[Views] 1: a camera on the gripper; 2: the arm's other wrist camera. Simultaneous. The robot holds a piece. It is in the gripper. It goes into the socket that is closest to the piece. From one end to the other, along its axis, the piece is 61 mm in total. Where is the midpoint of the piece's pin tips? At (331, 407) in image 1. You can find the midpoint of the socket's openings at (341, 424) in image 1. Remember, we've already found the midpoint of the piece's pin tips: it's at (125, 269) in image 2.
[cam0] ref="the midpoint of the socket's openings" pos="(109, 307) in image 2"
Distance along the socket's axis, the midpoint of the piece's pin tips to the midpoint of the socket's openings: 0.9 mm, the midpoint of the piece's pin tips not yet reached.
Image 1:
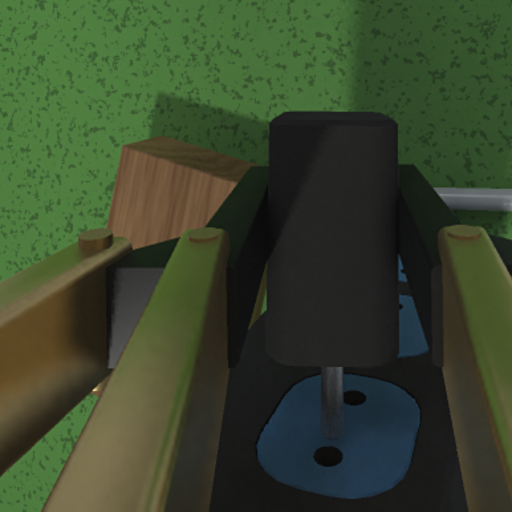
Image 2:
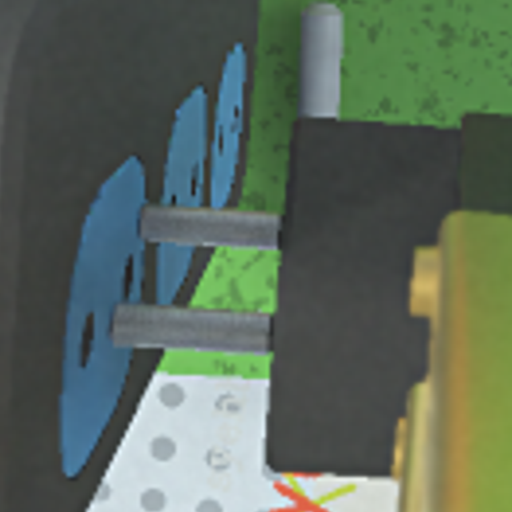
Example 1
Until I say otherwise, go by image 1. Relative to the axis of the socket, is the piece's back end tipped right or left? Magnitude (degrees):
Right, 1°
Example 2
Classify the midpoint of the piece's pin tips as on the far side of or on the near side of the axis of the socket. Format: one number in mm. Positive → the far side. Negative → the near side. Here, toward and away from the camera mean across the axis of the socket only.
4
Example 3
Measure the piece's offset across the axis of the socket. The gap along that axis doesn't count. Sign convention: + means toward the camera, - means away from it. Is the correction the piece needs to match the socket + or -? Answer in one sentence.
The correction is +.
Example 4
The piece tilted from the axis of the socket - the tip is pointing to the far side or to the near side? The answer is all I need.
Near side
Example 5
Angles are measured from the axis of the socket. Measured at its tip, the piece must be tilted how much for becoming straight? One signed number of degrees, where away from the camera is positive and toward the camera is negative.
+4°
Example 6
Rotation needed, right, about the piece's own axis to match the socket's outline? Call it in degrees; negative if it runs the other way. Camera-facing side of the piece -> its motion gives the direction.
-17
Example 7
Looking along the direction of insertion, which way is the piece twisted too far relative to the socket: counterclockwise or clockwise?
counterclockwise
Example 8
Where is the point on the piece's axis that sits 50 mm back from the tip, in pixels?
(332, 164)
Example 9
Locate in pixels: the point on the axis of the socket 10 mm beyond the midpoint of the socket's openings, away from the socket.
(341, 374)
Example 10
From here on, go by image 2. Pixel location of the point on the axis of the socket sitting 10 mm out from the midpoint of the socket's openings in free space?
(202, 316)
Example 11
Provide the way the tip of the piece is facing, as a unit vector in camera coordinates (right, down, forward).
[-0.99, -0.08, -0.06]
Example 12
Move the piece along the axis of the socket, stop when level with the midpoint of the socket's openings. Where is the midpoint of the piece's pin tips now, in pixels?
(118, 268)
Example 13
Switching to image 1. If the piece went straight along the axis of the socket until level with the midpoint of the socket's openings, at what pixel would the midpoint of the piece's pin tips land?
(331, 411)
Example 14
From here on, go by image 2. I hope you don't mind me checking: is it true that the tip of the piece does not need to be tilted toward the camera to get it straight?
Yes
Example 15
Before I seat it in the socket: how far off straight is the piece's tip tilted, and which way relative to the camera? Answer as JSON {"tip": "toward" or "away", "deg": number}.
{"tip": "toward", "deg": 3}
